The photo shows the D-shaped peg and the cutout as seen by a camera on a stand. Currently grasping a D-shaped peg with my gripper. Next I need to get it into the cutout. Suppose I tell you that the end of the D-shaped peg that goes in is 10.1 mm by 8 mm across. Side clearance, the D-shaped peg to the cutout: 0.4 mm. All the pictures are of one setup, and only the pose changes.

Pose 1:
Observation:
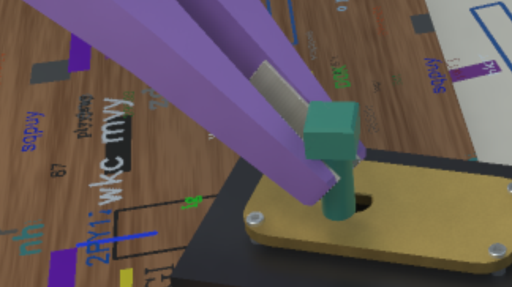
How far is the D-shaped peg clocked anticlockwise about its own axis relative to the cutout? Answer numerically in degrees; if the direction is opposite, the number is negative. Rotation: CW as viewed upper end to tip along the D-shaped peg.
11

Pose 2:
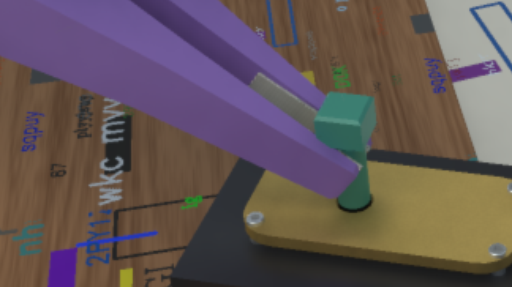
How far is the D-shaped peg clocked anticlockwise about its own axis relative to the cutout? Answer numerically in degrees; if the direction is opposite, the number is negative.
0
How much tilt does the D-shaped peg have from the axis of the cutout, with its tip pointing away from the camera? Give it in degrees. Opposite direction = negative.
0

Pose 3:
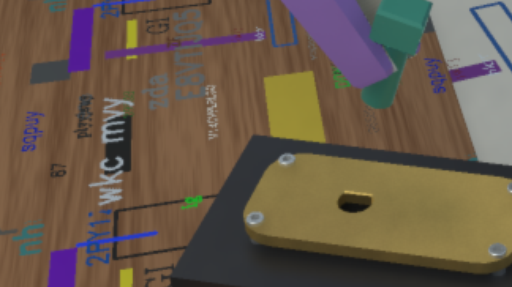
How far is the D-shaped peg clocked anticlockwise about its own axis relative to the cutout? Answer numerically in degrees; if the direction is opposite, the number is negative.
3
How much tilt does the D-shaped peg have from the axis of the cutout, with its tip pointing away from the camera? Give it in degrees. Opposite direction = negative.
6

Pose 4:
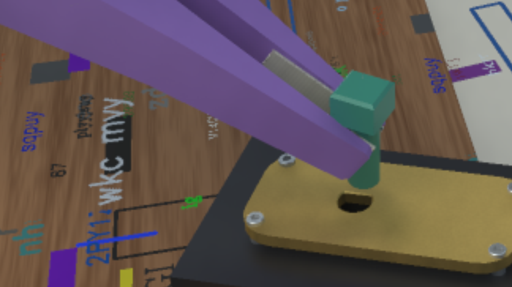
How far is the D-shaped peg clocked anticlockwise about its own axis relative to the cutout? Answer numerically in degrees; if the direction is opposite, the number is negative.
-10
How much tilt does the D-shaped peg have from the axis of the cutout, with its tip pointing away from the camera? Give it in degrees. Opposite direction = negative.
3

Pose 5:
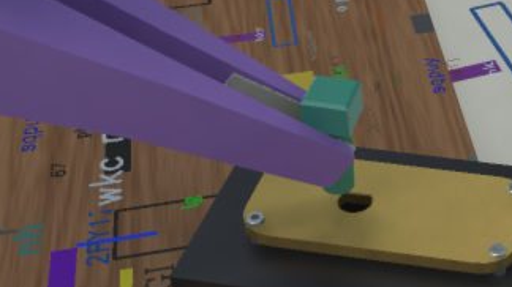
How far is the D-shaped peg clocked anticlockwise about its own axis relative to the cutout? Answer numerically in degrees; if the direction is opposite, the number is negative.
1
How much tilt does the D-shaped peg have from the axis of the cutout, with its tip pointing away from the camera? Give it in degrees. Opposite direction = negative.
1

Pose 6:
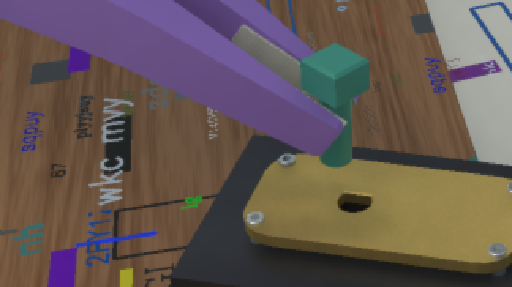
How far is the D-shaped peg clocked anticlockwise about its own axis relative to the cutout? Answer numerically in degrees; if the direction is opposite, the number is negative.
-27
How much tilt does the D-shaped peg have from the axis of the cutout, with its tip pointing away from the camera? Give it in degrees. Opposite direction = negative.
-2
